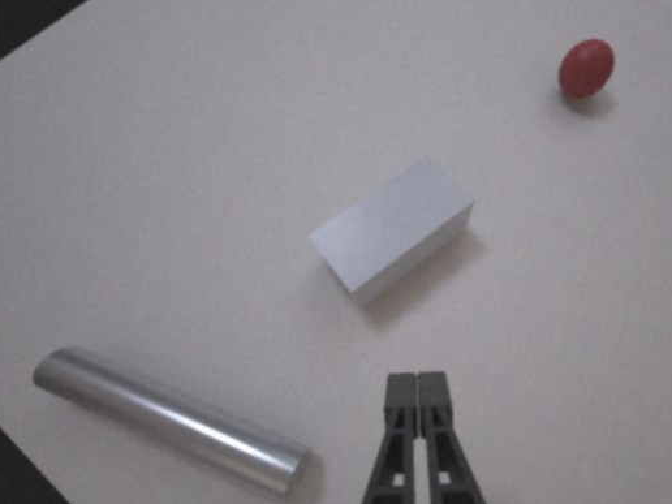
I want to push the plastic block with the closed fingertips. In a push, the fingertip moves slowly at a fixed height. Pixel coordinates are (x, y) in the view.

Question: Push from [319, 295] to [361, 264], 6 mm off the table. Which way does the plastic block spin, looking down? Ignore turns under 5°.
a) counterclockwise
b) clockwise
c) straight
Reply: c
